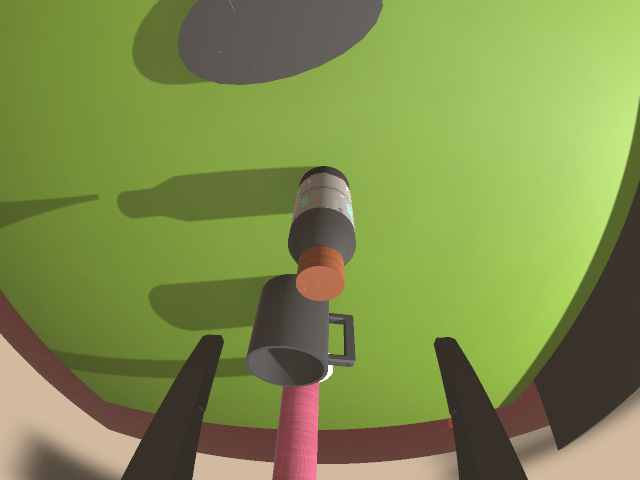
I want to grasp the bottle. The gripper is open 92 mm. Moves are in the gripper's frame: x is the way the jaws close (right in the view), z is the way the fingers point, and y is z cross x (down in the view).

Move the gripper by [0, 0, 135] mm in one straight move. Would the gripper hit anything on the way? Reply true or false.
false
